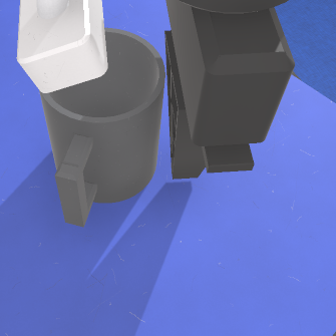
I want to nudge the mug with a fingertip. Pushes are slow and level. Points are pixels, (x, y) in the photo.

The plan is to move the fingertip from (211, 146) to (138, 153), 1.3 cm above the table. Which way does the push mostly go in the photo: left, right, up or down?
left

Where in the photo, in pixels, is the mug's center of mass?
(101, 133)

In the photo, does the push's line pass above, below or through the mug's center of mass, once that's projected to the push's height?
Through it

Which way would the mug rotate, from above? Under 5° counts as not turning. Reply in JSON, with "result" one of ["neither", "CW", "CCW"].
{"result": "neither"}
